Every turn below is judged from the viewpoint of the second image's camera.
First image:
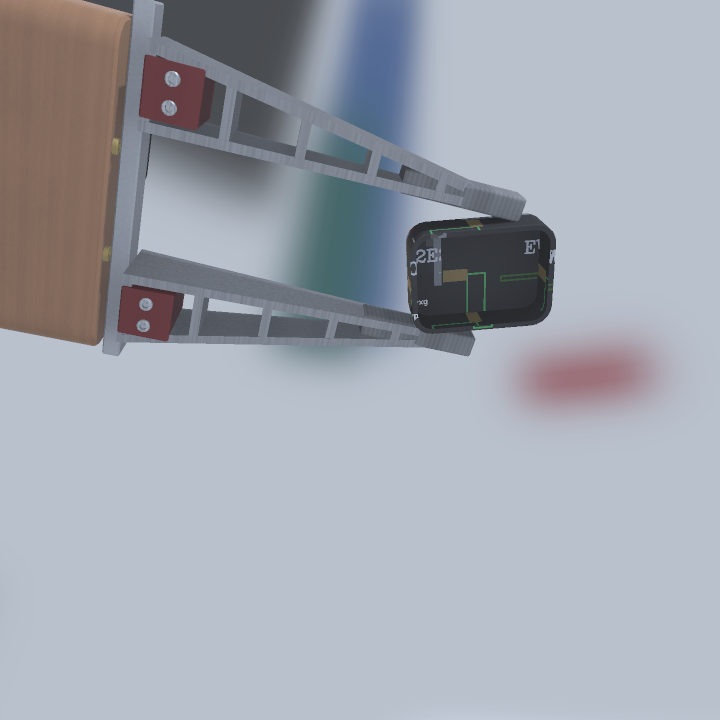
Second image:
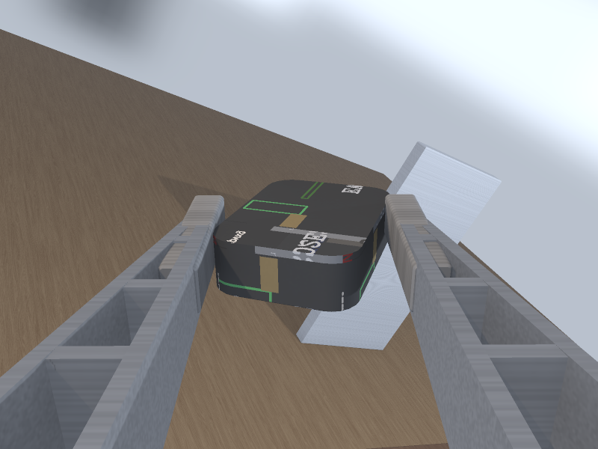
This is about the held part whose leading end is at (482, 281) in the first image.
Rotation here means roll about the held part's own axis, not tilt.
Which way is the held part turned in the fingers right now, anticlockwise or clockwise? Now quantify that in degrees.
clockwise, 19 degrees
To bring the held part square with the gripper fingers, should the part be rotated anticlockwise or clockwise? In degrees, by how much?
anticlockwise, 19 degrees
